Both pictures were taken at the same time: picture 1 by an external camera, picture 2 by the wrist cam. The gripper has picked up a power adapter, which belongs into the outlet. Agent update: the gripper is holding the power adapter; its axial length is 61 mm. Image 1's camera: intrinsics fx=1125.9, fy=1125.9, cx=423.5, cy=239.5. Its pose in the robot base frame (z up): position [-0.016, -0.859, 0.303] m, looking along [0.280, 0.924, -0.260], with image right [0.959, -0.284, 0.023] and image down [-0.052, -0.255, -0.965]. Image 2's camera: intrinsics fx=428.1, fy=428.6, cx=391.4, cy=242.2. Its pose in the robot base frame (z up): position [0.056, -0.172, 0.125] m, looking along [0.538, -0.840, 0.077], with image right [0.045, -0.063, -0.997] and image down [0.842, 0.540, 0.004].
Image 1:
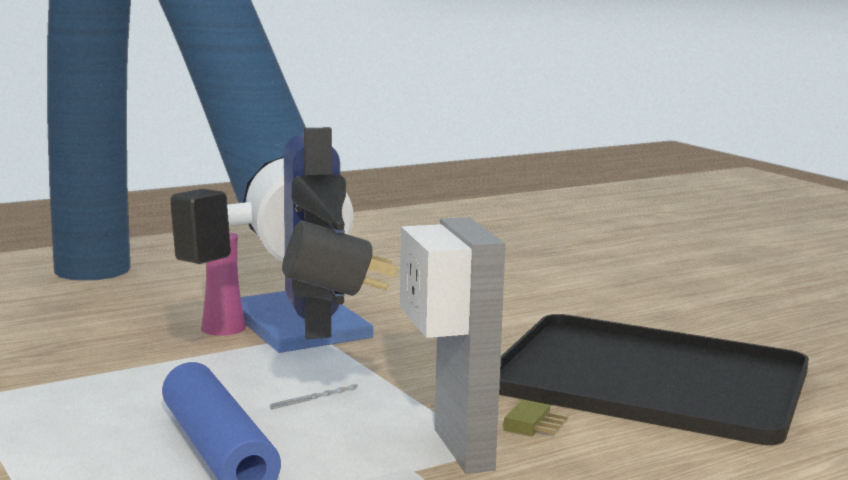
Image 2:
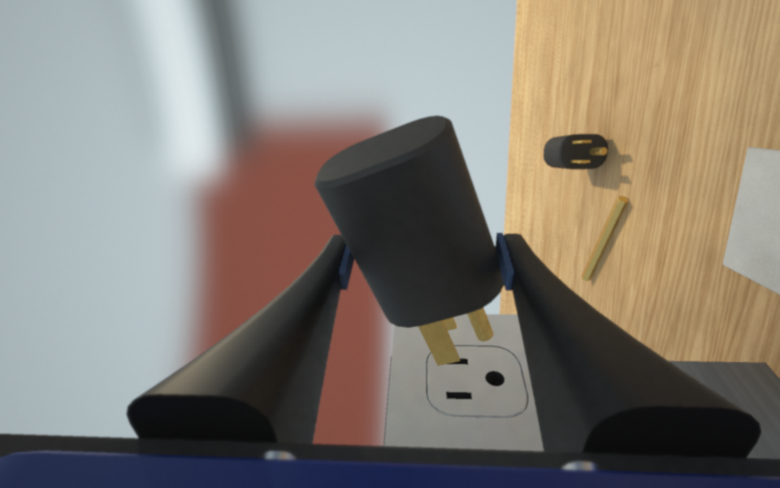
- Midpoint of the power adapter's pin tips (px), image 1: (390, 277)
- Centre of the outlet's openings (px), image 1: (413, 280)
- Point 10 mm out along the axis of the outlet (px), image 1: (396, 281)
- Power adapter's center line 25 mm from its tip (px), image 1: (350, 265)
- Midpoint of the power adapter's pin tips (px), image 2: (465, 341)
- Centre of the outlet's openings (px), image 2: (474, 378)
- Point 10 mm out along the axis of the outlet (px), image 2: (476, 354)
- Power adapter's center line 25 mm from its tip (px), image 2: (435, 273)
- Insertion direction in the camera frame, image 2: [0.05, 0.84, 0.54]
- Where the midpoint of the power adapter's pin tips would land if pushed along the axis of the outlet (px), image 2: (463, 375)
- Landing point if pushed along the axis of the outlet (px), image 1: (414, 275)

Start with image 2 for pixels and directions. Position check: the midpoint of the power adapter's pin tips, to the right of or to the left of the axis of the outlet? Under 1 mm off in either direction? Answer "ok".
Left

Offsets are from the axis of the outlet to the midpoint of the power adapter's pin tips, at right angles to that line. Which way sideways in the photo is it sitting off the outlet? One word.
left

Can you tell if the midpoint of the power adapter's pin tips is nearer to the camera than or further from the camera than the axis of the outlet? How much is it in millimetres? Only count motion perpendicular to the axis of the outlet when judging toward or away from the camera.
0.5 mm further

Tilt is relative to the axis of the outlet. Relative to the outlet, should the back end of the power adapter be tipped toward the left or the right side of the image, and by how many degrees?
Toward the right side, 20.3 degrees

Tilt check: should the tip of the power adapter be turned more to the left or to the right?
left

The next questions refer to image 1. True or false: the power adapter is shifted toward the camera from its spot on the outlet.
True

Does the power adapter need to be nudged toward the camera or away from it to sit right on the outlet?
Away from it
